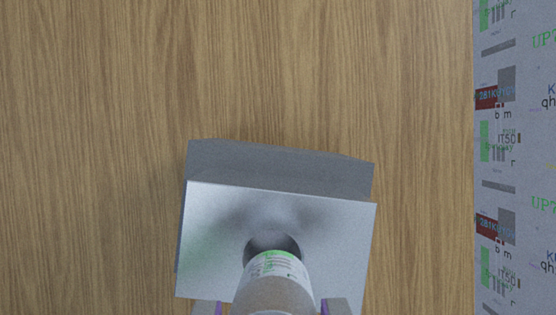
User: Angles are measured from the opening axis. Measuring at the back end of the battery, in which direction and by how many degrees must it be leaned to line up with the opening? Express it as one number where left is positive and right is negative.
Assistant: -2°

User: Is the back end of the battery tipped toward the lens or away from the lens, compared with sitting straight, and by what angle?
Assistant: Toward the lens, 4°

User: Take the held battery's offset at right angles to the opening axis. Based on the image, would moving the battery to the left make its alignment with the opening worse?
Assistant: No

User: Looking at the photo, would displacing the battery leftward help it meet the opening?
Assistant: Yes

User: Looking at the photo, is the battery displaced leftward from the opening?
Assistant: No
